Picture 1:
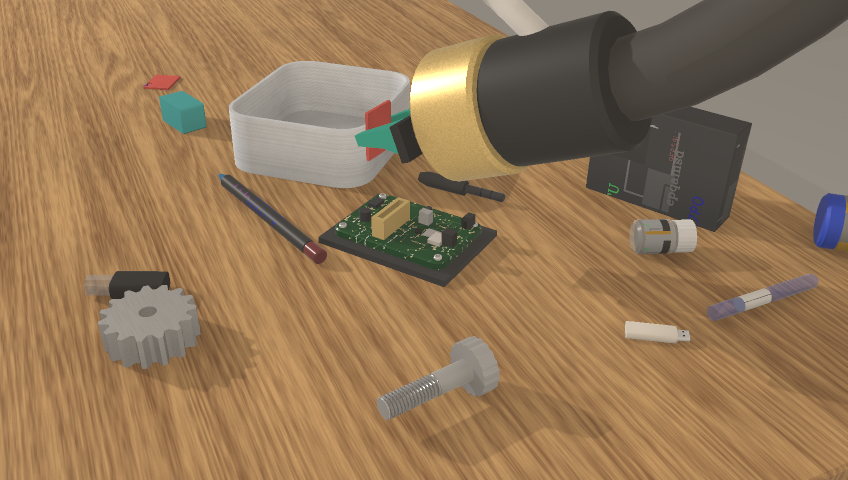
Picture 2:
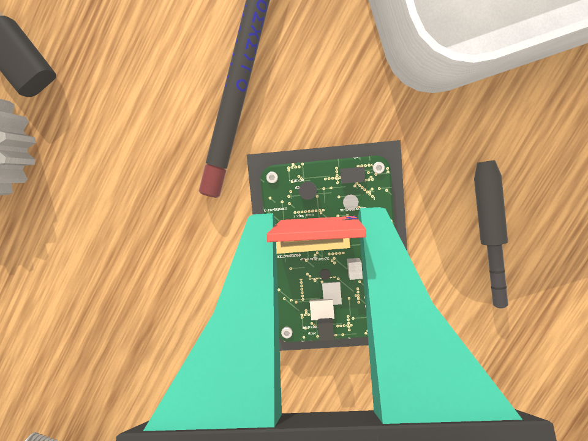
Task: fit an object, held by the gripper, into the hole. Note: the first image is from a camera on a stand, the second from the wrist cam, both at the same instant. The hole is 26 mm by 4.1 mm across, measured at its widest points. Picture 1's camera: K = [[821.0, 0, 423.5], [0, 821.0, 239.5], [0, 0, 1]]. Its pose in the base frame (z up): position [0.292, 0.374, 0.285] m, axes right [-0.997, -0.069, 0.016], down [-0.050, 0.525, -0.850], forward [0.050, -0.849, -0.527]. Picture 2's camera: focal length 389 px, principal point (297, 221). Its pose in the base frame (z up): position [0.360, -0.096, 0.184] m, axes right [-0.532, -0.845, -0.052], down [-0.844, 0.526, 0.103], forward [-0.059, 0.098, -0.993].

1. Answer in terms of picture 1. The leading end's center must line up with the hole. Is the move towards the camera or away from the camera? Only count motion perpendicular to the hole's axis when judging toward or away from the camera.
Towards

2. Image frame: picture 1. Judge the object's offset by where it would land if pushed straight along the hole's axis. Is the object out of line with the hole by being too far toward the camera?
No

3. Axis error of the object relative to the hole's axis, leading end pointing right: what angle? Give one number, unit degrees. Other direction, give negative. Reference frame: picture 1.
+0.3
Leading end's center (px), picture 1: (379, 153)
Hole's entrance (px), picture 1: (391, 208)
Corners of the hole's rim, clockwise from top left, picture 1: (377, 216), (399, 199), (404, 201), (382, 218)
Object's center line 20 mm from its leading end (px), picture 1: (378, 124)
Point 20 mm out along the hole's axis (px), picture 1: (390, 181)
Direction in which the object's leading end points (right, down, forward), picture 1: [-0.01, 0.84, 0.54]
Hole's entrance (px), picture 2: (311, 240)
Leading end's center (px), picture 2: (318, 221)
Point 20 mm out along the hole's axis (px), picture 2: (310, 248)
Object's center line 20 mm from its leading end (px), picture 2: (316, 229)
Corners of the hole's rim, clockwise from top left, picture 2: (280, 237), (342, 232), (343, 242), (280, 247)
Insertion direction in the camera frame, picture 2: [0.05, -0.10, 0.99]
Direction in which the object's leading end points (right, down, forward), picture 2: [0.07, -0.11, 0.99]
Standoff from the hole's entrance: 35 mm
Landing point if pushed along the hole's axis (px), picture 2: (318, 212)
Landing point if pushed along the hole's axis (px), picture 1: (379, 202)

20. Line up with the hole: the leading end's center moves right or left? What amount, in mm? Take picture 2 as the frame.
3 mm left

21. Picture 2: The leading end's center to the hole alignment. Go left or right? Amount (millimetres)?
3 mm left
